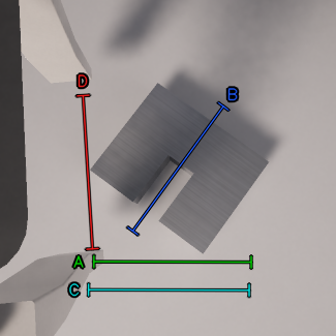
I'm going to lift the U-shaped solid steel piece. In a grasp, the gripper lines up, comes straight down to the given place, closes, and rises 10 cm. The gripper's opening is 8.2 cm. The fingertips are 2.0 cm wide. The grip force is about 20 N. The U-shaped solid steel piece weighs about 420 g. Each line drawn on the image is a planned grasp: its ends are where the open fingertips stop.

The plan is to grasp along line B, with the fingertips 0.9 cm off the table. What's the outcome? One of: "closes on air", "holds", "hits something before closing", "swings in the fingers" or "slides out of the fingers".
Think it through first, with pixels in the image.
Open fingertips: (132, 231) and (223, 106)
Way in: clear.
The fingers overlap it by 0.6 cm from their tips.
Width at the pads: 5.7 cm
Once gripped, the pads press on it head-on.
Weight: about 420 g
Center of mass: (182, 165), 0.3 cm horizontally from the middle of where it's gripped
The pads can hold that.
Answer: holds
